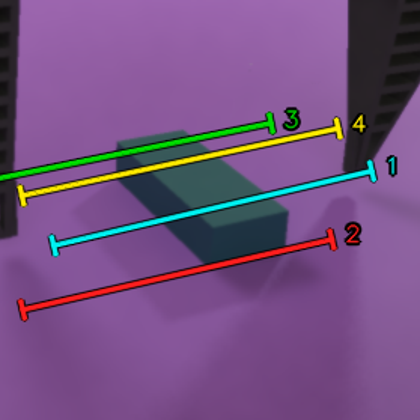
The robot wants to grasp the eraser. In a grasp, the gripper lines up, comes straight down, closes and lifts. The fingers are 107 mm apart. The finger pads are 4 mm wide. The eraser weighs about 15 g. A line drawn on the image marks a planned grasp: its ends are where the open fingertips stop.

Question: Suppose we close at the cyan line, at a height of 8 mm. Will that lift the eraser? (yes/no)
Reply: yes
